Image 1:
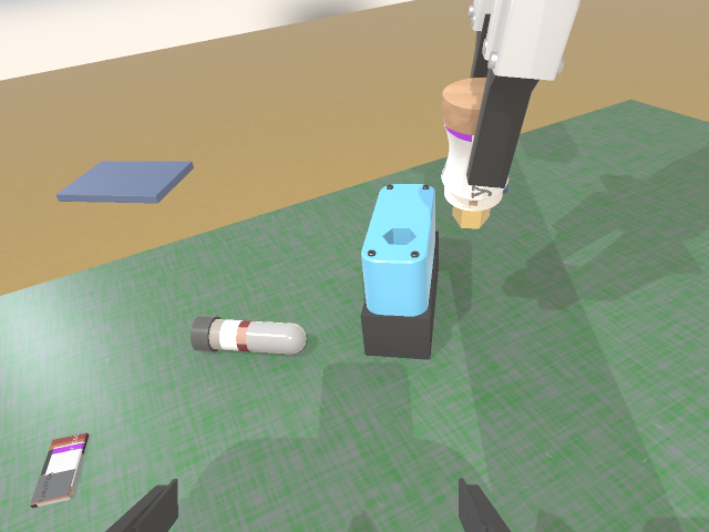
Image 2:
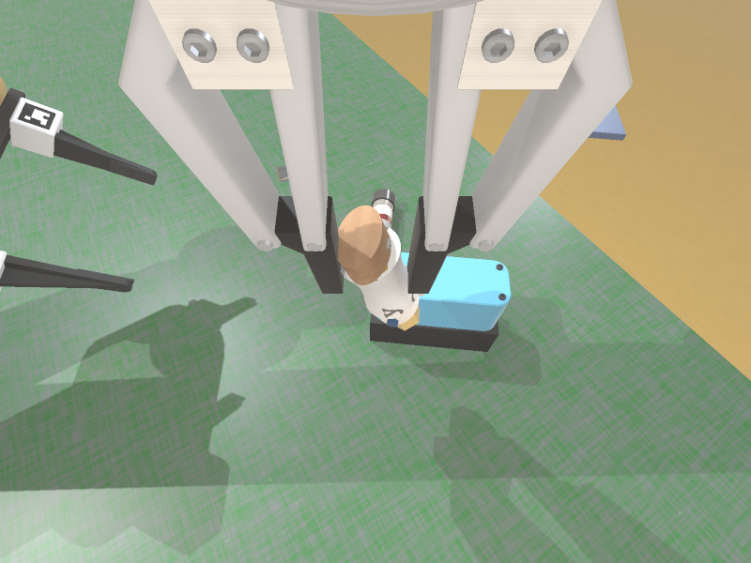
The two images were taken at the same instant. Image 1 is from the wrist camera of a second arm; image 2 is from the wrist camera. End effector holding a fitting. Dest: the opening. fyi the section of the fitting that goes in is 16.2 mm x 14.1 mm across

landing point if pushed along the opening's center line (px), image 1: [469, 241]
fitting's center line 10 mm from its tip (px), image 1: [472, 202]
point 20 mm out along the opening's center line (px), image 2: [416, 255]
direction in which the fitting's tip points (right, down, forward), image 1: [0.11, 0.57, 0.82]
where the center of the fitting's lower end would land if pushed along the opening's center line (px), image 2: [403, 327]
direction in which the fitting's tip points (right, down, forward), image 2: [0.32, 0.51, 0.80]
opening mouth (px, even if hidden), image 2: [412, 275]
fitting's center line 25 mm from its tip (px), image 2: [391, 291]
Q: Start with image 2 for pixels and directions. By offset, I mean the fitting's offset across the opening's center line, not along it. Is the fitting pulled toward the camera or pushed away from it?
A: pulled
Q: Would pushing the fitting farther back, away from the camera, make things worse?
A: No
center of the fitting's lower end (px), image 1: [470, 216]
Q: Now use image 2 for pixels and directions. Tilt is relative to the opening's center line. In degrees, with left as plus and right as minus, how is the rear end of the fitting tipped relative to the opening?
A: +19.0°
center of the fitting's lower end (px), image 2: [405, 316]
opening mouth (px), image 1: [399, 236]
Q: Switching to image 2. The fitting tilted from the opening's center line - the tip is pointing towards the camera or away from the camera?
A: away
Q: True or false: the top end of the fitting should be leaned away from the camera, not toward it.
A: True
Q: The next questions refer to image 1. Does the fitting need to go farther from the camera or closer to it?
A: Farther from the camera, by 5.2 mm.
